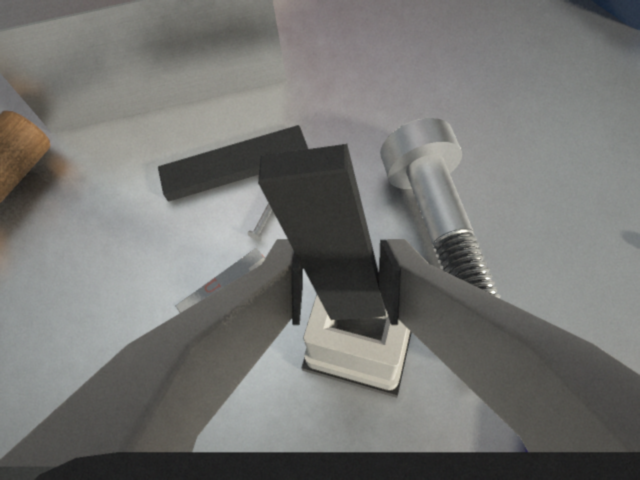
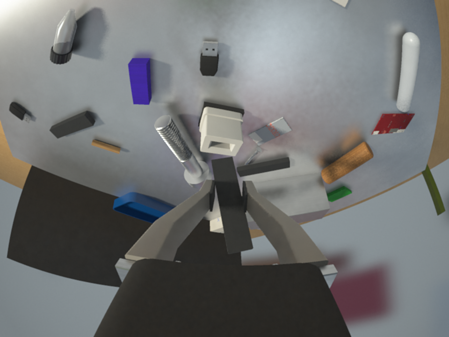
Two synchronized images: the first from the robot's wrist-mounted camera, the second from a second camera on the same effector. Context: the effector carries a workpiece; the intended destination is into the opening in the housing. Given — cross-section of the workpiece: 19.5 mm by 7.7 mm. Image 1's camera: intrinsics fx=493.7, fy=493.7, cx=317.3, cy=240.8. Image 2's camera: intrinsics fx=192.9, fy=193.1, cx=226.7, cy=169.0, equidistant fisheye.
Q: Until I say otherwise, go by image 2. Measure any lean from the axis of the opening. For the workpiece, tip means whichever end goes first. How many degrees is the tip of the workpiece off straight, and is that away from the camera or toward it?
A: 4°, toward the camera
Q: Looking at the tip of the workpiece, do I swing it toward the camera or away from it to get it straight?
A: Away
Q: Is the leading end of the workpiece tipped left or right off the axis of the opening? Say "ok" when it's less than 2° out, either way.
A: left
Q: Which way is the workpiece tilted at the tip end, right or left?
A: Left
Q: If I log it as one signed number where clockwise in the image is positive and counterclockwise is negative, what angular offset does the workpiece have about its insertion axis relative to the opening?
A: -16°
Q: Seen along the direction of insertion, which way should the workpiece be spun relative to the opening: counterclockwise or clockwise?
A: It should be spun clockwise.
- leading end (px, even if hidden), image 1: (357, 308)
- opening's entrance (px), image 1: (357, 321)
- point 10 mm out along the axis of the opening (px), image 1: (357, 313)
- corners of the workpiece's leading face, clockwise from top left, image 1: (332, 302), (383, 298), (384, 315), (332, 319)
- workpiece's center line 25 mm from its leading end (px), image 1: (346, 278)
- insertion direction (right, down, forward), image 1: [0.07, 0.45, 0.89]
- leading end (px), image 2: (221, 159)
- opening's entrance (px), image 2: (221, 146)
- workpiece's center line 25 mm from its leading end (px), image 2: (226, 184)
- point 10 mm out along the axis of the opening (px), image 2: (221, 155)
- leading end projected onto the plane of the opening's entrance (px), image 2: (221, 146)
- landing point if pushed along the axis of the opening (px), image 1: (357, 322)
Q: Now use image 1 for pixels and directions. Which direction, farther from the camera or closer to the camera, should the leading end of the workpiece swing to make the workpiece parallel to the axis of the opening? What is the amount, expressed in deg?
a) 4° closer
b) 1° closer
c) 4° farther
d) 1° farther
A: c
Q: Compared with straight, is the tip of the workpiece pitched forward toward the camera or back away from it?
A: The tip is pitched forward toward the camera.
